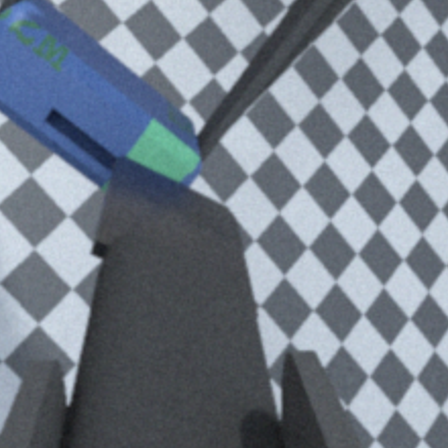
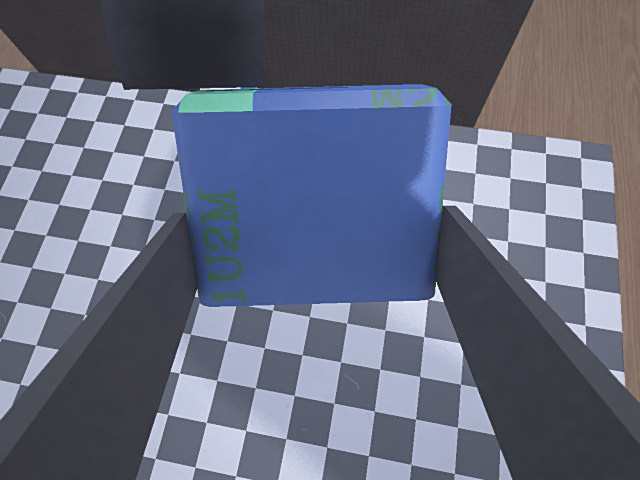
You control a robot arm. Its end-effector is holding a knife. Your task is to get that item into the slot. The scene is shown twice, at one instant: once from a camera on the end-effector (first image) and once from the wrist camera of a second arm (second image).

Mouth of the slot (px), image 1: (103, 156)
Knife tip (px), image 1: (174, 183)
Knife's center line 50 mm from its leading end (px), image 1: (175, 270)
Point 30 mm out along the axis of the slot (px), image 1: (93, 200)
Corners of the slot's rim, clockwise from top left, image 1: (53, 107), (161, 192), (152, 204), (43, 120)
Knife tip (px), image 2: (194, 88)
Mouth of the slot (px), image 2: (277, 89)
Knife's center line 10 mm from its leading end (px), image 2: (187, 20)
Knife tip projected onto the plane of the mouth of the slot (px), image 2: (195, 92)
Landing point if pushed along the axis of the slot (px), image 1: (174, 182)
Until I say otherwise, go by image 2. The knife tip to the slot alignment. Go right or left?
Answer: Right
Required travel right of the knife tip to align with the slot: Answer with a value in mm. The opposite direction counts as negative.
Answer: 13.7
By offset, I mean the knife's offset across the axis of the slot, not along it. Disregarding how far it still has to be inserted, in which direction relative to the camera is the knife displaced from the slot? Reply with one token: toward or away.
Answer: toward
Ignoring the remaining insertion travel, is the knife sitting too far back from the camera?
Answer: No.
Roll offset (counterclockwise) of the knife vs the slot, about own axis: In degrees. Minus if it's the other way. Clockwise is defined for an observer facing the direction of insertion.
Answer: 12
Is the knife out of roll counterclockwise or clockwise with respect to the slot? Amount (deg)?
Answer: Counterclockwise, 12 degrees
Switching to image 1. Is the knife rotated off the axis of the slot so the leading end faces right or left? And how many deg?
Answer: Right, 1 degree
